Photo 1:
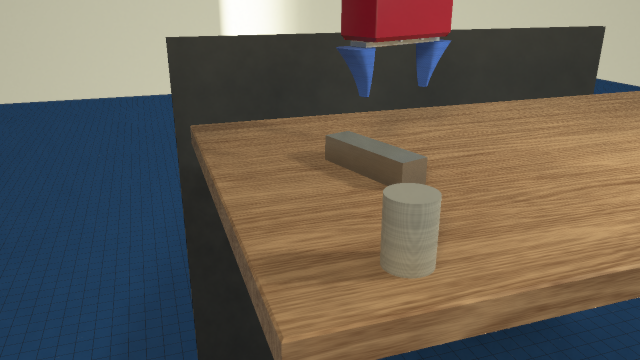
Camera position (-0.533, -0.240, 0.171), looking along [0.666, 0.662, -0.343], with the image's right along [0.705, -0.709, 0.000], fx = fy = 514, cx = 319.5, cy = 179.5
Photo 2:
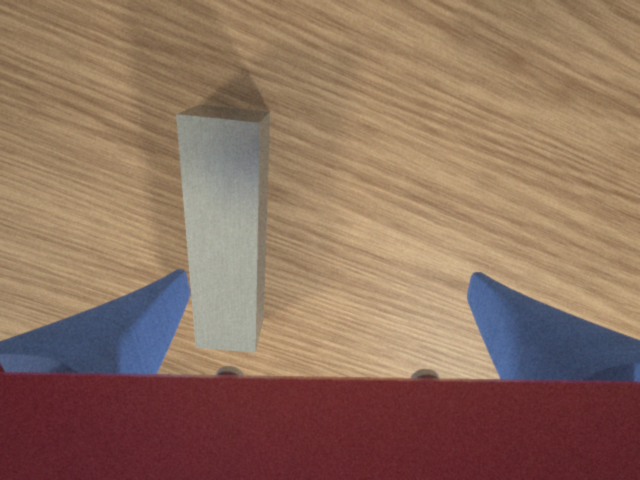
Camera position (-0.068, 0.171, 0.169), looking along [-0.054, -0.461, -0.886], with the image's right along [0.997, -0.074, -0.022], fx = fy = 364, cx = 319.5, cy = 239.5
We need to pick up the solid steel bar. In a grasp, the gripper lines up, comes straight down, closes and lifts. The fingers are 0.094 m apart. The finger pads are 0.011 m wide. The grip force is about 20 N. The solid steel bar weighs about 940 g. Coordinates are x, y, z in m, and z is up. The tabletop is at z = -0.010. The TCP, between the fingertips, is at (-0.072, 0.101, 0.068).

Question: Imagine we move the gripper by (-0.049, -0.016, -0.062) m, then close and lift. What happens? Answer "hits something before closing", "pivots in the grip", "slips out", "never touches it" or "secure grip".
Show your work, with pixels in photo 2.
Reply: Open fingertips: (144, 244) and (326, 245)
Their height above the table: 0.015 m
Way in: clear.
The fingers overlap it by 0.014 m from their tips.
Width at the pads: 0.033 m
Once gripped, the pads press on it about 5° from head-on.
Weight: about 940 g
Center of mass: (229, 239), 0.003 m horizontally from the middle of where it's gripped
The pads can hold that.
Answer: secure grip

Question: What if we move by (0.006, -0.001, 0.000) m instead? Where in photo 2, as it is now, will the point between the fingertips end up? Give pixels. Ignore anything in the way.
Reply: (344, 285)

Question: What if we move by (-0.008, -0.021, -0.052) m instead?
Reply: (313, 259)

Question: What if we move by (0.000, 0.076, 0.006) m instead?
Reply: (305, 19)

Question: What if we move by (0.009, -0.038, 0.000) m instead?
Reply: (358, 365)

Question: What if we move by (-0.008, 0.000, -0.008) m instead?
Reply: (305, 273)

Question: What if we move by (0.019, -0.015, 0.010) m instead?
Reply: (388, 335)

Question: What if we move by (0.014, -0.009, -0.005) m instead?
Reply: (367, 294)
